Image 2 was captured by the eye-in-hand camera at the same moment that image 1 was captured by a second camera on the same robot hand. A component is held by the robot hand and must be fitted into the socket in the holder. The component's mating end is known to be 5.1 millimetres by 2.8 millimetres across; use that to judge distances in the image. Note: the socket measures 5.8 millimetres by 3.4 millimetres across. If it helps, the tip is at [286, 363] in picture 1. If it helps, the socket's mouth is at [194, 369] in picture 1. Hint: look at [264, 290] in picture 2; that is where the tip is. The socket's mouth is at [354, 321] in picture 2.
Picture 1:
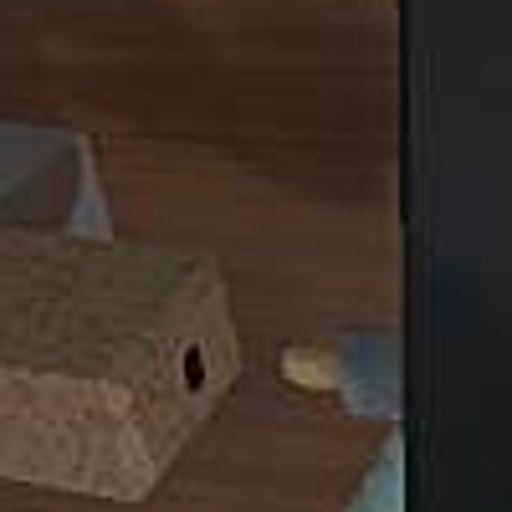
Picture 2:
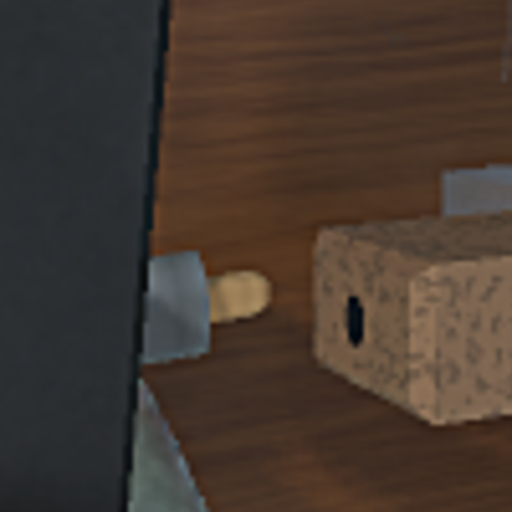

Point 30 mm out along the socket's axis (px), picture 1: [448, 408]
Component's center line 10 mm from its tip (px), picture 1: [365, 371]
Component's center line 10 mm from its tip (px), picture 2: [182, 304]
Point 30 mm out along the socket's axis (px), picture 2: [96, 350]
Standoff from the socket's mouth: 7.6 mm
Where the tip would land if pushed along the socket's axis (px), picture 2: [325, 284]
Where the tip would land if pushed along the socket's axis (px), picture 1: [226, 354]
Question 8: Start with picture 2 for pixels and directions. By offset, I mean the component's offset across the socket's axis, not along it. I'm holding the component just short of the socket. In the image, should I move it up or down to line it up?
down
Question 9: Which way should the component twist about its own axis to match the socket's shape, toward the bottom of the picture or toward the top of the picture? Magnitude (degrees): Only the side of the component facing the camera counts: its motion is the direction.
Hard to tell from this view: somewhere between 18° up and 11° down. A closer look or another angle would help.
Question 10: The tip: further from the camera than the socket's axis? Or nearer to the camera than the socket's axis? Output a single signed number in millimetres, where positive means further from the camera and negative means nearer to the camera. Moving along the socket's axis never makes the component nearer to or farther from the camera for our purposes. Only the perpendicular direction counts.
5.4
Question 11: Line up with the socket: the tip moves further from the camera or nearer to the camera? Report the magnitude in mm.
5.4 mm nearer
